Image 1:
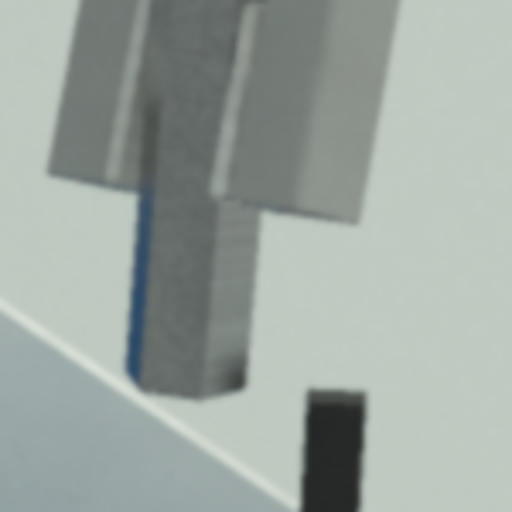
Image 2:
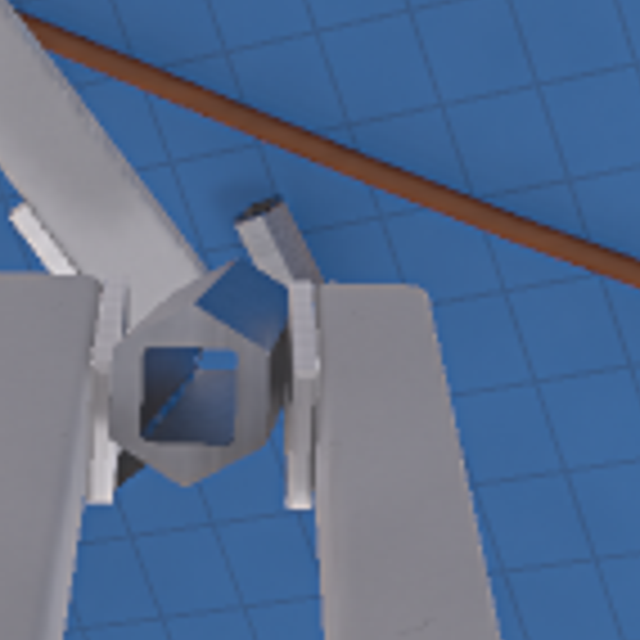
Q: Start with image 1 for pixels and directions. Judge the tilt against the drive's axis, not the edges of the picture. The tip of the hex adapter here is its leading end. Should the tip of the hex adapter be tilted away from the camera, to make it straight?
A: No
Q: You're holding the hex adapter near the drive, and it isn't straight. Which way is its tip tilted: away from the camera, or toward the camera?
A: away
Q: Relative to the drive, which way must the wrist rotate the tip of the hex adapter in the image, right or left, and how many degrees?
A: Right, 2 degrees
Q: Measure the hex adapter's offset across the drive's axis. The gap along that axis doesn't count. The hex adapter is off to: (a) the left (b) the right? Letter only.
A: a
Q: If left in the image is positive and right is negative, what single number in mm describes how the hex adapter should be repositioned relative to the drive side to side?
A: -15.7 mm
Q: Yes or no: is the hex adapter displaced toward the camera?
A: Yes
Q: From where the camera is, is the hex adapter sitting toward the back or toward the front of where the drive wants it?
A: front
